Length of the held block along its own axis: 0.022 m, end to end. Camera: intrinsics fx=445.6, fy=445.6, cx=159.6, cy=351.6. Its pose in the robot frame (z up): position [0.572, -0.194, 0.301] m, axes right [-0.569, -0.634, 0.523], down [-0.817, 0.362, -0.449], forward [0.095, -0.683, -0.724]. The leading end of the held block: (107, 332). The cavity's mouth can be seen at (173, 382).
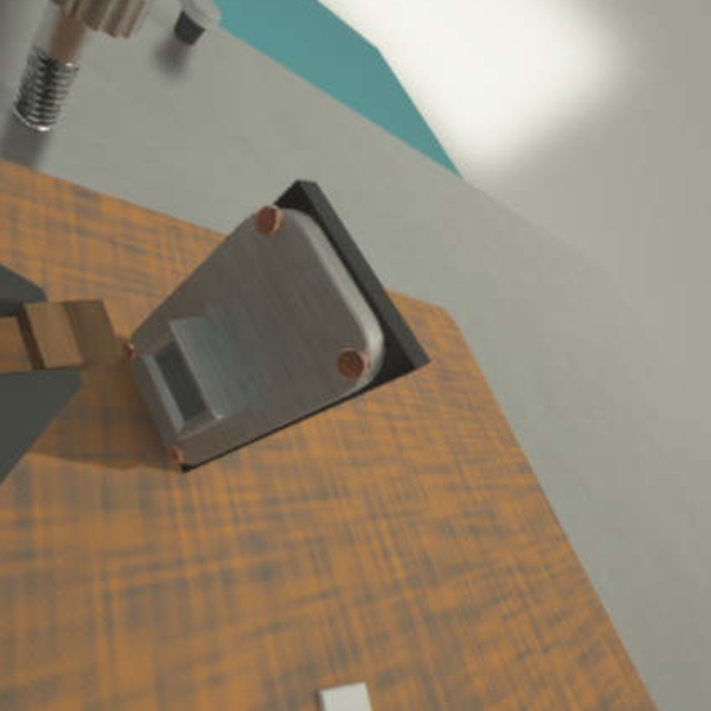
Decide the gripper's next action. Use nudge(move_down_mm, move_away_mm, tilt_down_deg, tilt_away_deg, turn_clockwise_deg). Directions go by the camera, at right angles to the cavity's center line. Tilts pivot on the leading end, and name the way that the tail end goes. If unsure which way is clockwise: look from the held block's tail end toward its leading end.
nudge(16.7, -10.4, 3, -1, -1)

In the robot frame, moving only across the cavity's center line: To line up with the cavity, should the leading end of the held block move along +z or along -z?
+z

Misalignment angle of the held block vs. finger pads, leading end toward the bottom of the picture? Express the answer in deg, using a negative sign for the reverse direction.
4

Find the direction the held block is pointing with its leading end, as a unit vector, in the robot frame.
[-0.27, -0.96, 0.00]

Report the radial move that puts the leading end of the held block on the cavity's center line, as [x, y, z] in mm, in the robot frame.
[-18.6, 4.2, 4.6]

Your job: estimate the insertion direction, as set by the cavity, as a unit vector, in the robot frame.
[-0.22, -0.98, 0.00]

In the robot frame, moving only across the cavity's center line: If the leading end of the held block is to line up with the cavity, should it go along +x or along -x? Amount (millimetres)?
-x, 18.6 mm

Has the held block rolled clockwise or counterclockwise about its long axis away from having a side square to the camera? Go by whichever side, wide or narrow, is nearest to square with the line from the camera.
counterclockwise
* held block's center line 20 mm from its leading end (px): (36, 341)
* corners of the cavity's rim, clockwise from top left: (147, 357), (167, 340), (201, 411), (179, 424)
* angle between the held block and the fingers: 15 deg
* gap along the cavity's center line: 9.2 mm
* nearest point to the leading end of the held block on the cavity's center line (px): (146, 391)
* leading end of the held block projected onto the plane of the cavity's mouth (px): (135, 327)
